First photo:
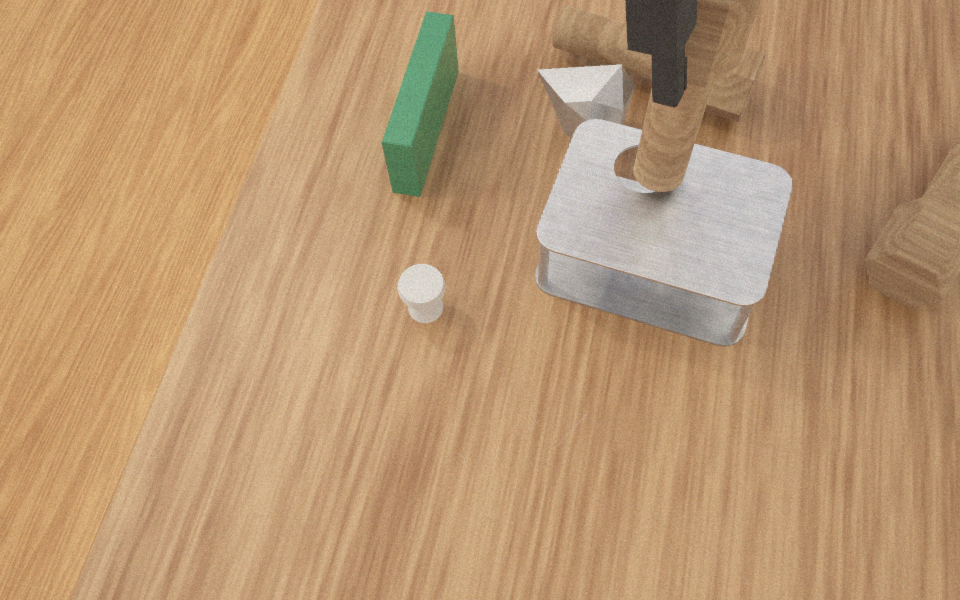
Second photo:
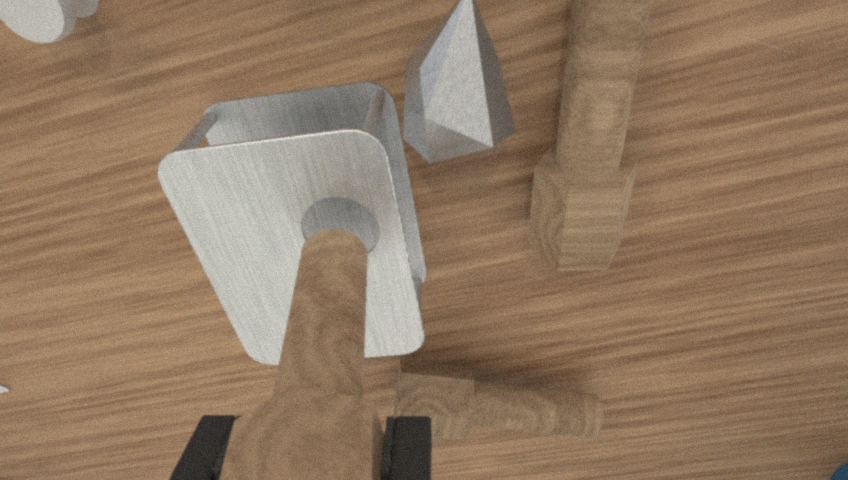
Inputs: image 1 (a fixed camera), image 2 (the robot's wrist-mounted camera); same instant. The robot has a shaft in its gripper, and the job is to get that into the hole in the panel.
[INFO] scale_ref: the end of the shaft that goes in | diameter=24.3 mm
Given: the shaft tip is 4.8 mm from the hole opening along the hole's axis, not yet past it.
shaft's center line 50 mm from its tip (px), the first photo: (679, 95)
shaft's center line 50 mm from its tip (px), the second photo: (322, 361)
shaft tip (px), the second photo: (334, 255)
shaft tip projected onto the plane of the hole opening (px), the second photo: (336, 248)
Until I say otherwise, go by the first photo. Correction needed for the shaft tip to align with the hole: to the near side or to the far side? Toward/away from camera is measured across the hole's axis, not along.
far side
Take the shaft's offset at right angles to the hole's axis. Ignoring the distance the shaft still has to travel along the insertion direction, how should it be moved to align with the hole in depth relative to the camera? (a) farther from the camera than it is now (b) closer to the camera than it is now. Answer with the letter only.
a
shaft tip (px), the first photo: (658, 172)
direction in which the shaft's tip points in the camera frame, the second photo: [-0.07, -0.59, 0.80]
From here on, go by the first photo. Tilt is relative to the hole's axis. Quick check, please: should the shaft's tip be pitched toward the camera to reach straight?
No
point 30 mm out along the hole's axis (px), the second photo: (326, 284)
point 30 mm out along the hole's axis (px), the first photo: (651, 128)
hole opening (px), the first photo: (643, 168)
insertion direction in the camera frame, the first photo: [0.03, 0.45, 0.89]
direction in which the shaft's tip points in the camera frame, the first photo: [-0.01, 0.52, 0.85]
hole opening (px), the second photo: (340, 230)
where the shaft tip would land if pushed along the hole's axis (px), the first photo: (657, 177)
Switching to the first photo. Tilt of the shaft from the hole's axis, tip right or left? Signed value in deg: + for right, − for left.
-1.1
